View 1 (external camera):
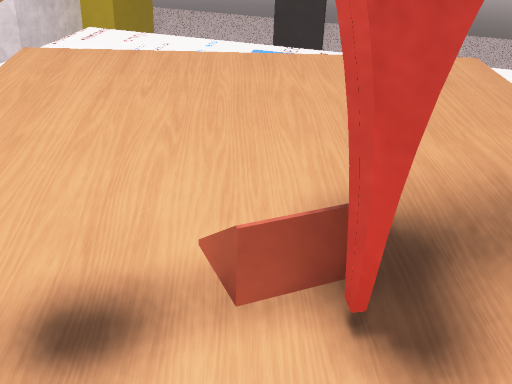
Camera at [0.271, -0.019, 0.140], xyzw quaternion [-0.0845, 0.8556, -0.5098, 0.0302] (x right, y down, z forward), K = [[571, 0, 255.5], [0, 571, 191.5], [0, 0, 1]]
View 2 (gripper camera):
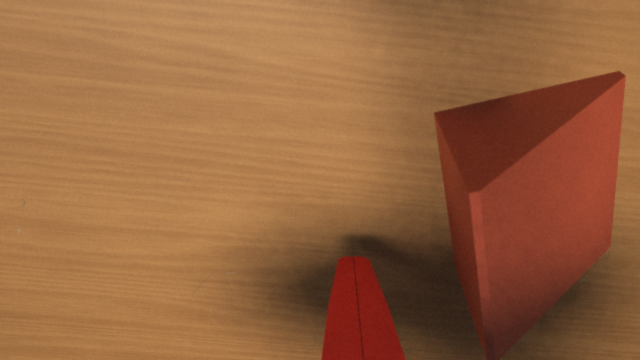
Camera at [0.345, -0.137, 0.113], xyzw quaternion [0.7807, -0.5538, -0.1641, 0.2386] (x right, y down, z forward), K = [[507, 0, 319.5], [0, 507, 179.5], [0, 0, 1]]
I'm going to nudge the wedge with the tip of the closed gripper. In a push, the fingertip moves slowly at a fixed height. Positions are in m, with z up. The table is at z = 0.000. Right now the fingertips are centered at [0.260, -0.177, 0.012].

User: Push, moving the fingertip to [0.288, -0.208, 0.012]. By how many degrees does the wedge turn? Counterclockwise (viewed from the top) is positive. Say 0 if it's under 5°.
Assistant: 0
